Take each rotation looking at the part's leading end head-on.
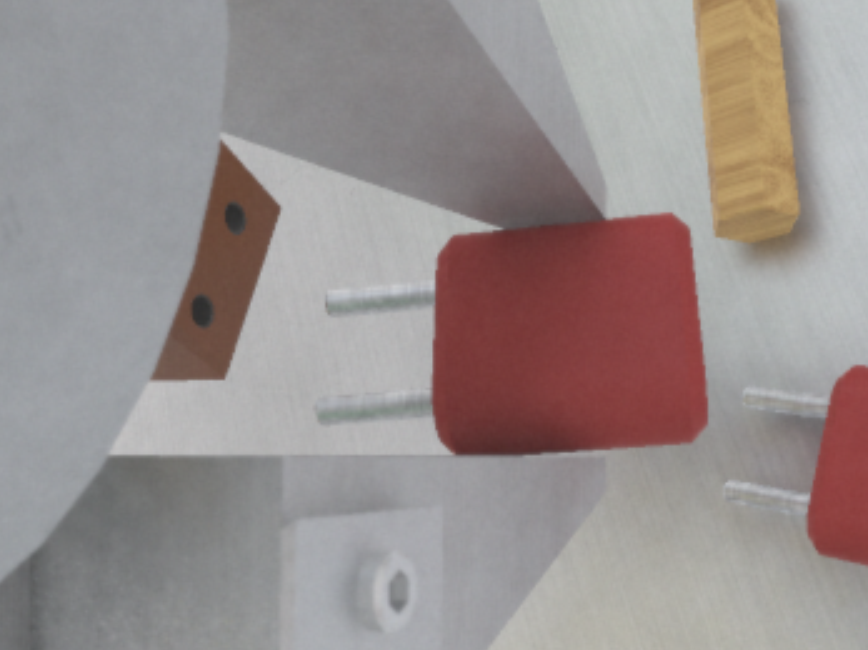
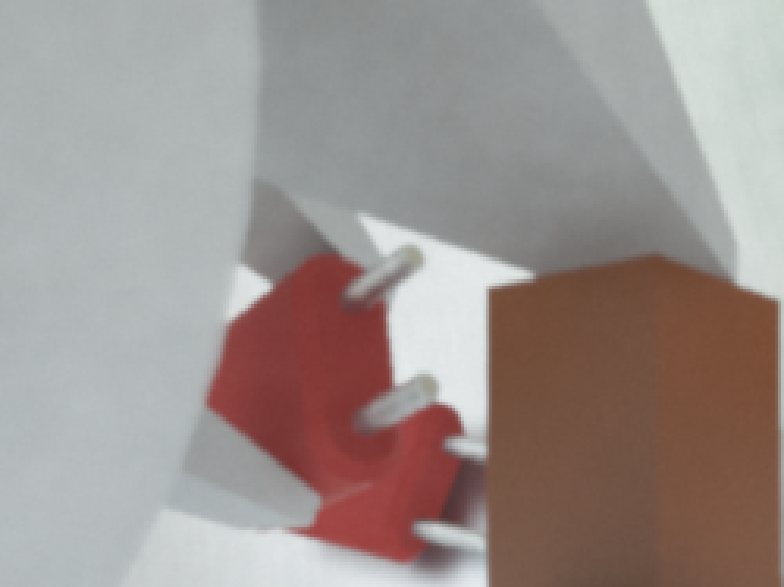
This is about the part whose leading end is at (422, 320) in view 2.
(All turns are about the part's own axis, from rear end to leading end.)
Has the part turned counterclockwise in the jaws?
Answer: Yes
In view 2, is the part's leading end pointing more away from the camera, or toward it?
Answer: Toward
